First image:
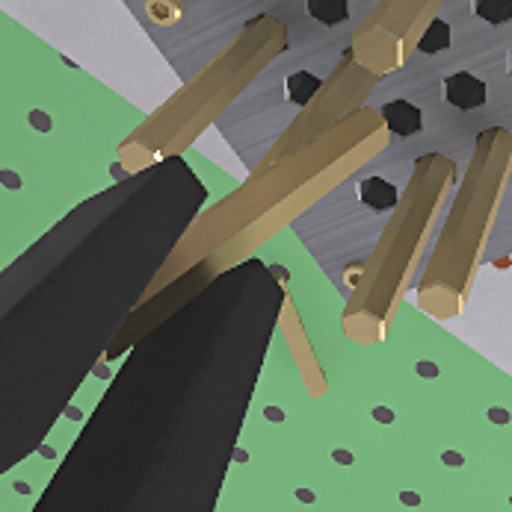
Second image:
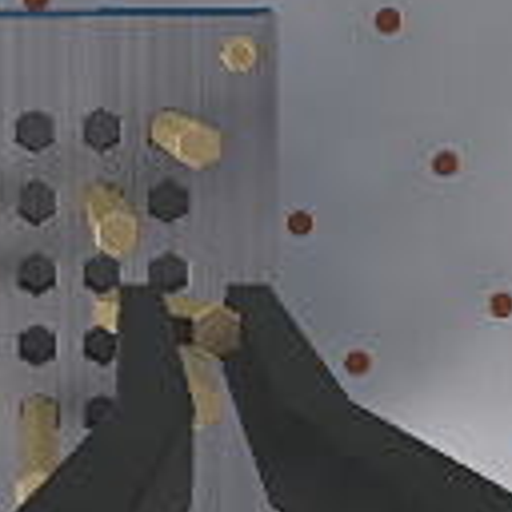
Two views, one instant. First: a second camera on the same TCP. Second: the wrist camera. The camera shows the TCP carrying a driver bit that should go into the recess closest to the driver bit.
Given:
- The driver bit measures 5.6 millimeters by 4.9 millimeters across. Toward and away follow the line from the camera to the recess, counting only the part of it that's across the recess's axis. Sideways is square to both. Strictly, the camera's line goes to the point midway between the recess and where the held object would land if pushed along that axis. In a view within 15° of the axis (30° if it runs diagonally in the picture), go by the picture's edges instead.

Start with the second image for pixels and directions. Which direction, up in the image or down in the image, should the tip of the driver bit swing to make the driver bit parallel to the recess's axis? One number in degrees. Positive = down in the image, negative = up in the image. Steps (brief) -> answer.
Tip at [113, 310]
30 mm back along its center line: [190, 326]
If it were straight, that would be at [132, 373]
The difference has a component of 44.7 px up in the image
At about 9.8 px/mm, that's 44.7 / 9.8 = 4.6 mm
Its rear end leans asin(4.6 / 30) = 9° that way, so its tip points down in the image
Answer: -9

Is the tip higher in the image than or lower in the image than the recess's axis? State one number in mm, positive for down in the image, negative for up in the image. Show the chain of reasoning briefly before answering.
Tip at [113, 310], recess at [103, 274]
Gap along the axis ≈ 23.7 mm
Pushed straight in, it lands at [102, 276]
Its miss has a component of 1.5 px down in the image
Scale that way ≈ 6.85 px/mm
Offset = 1.5 / 6.85 = 0.2 mm
Answer: 0.2

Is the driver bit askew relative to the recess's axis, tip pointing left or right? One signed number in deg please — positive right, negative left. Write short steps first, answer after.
Tip at [113, 310]
30 mm back along its center line: [190, 326]
If it were straight, that would be at [132, 373]
The difference has a component of 58.6 px right
At about 10.06 px/mm, that's 58.6 / 10.06 = 5.8 mm
Its rear end leans asin(5.8 / 30) = 11° that way, so its tip points left
Answer: -11

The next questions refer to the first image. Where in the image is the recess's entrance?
[427, 35]

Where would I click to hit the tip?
[370, 127]

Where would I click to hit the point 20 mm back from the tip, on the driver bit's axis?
[248, 216]

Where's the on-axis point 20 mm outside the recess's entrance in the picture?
[379, 110]

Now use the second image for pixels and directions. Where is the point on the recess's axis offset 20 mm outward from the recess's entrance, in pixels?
[112, 302]

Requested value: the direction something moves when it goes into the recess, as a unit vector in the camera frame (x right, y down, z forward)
[0.02, -0.08, 1.00]

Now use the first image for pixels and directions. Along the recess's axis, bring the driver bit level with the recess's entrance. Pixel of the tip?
[429, 35]
